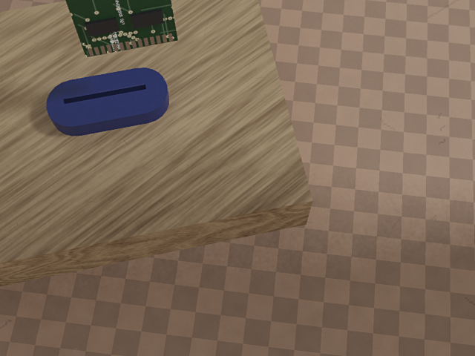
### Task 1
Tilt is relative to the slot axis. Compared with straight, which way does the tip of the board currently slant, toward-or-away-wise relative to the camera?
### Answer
Toward the camera

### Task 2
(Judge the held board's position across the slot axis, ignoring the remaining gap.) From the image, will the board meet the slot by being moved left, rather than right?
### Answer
Yes

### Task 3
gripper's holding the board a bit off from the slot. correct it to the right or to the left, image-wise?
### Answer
to the left

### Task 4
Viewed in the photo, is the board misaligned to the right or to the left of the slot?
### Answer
Right

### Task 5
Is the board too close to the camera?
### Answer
Yes.

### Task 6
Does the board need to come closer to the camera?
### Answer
No.

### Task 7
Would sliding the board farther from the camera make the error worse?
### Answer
No
